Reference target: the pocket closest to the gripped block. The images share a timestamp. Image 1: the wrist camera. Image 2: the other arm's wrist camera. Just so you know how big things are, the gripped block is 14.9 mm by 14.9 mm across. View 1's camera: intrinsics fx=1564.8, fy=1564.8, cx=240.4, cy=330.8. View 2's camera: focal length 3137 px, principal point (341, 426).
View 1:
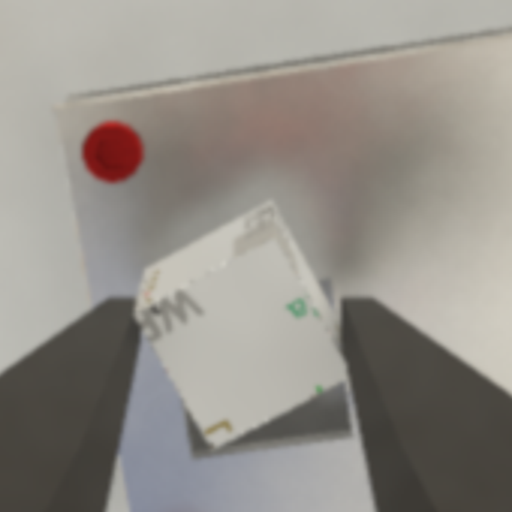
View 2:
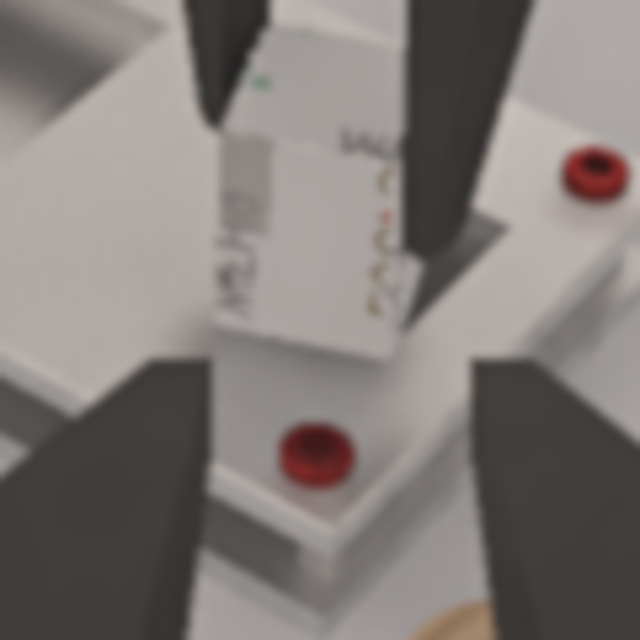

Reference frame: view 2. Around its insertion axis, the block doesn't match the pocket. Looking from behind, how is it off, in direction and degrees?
Counter-clockwise by 20°

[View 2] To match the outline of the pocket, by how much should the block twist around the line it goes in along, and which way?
Clockwise, 20°.

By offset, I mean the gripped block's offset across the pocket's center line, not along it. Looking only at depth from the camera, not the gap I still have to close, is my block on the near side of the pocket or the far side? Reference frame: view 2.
It's on the near side.

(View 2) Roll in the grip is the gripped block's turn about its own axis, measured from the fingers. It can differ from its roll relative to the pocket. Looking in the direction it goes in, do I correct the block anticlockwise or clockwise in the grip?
clockwise

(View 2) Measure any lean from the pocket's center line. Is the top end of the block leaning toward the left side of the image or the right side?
Left side

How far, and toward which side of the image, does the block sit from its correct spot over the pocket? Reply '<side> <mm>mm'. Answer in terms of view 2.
left 4mm

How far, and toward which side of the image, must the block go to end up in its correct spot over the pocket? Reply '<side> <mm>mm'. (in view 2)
right 4mm
